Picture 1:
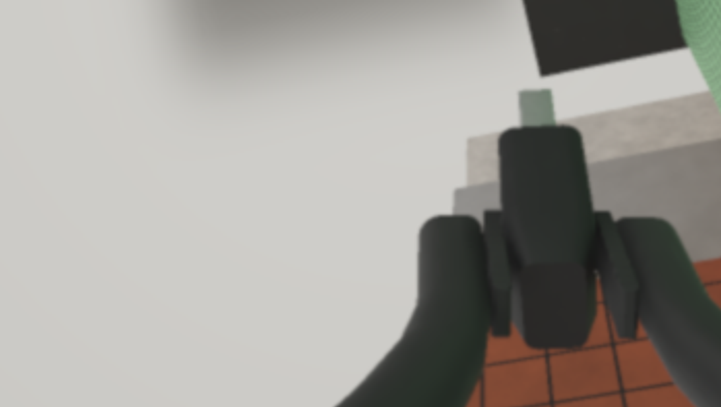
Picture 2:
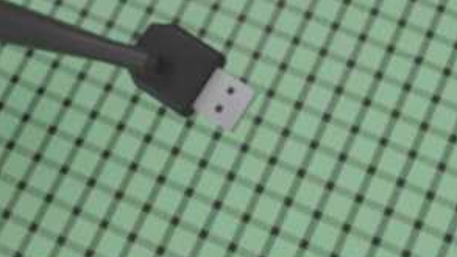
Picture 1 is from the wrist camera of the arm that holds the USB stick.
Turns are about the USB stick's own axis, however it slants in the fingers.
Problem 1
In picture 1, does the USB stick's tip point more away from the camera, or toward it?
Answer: Away
